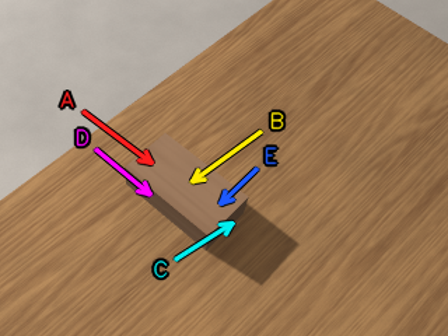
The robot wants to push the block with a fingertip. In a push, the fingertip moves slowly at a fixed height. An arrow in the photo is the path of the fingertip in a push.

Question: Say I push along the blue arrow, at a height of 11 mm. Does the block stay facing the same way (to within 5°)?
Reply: No
